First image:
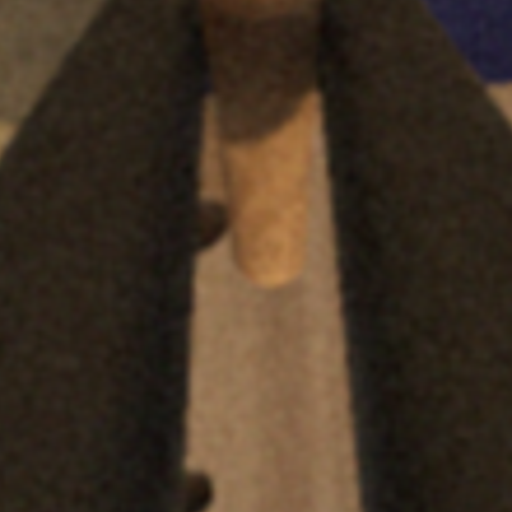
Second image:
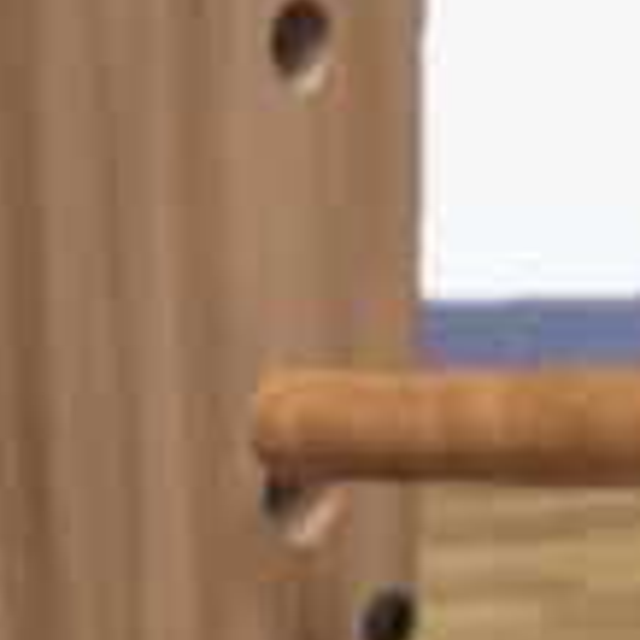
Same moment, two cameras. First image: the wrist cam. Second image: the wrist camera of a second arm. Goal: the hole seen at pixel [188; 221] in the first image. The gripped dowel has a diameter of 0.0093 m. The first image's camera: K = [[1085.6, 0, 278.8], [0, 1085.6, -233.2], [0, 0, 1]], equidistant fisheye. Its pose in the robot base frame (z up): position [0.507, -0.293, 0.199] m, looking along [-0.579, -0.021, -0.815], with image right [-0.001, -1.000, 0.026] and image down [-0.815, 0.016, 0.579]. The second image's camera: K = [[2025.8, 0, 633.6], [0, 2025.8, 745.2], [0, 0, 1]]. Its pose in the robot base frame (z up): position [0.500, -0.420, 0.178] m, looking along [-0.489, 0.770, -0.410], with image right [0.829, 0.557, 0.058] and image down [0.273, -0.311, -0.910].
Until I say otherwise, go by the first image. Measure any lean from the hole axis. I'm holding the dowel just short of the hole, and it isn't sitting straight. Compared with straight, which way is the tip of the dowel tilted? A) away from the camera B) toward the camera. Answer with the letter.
A

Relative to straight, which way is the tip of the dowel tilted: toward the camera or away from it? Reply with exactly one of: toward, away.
away

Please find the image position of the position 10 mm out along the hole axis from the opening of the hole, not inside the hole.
(183, 183)

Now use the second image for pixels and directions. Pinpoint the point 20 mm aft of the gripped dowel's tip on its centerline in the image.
(459, 427)

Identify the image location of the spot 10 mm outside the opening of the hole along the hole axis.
(386, 508)

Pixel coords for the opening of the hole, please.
(305, 485)

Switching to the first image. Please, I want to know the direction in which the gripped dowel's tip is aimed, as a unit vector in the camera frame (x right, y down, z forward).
[0.00, 0.69, 0.73]

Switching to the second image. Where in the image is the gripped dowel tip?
(280, 426)

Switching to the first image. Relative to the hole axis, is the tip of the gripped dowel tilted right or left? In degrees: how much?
1.2 deg right

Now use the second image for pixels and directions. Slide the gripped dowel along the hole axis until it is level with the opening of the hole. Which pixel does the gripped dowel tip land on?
(219, 410)

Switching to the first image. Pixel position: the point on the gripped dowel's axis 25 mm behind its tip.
(266, 184)

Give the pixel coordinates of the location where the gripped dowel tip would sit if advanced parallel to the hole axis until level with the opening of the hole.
(269, 278)

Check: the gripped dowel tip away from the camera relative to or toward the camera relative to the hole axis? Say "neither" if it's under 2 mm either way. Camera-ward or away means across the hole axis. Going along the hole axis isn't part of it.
toward

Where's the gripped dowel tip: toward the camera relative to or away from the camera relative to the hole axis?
toward

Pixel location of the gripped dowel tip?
(269, 253)
